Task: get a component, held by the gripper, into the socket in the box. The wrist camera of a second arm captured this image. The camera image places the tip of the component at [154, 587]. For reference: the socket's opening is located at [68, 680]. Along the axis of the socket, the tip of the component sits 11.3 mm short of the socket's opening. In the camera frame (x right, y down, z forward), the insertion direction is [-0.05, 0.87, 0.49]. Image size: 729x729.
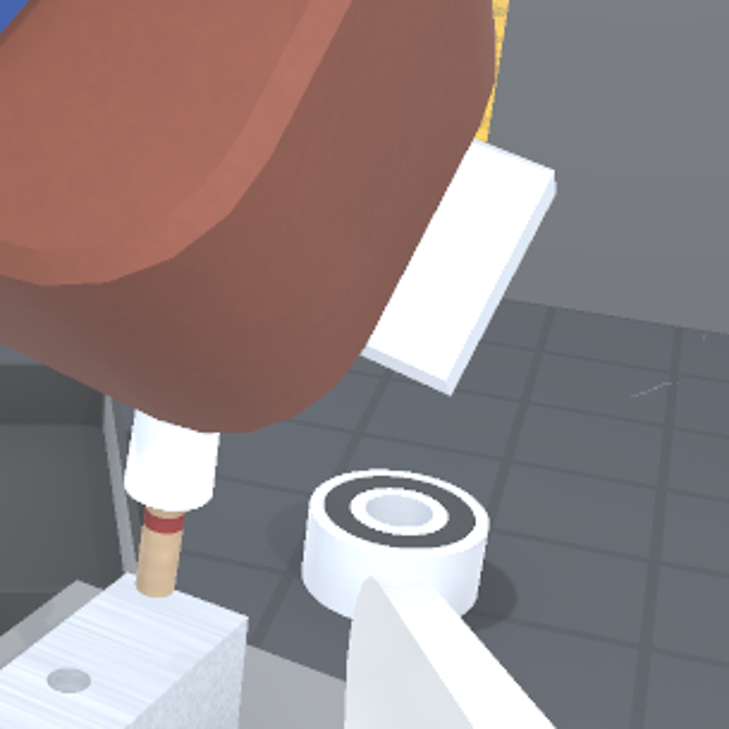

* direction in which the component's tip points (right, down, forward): [-0.11, 0.84, 0.53]
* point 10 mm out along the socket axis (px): [70, 621]
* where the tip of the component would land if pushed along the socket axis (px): [150, 652]

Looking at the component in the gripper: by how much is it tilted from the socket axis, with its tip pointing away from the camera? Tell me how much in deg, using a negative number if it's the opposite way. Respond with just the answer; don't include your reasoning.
3

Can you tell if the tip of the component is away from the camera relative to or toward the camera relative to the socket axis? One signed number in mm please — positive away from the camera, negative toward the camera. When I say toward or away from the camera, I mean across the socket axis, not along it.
8.1

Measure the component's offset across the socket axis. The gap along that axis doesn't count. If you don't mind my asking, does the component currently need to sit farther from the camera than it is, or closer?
closer

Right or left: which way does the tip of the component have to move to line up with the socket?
left
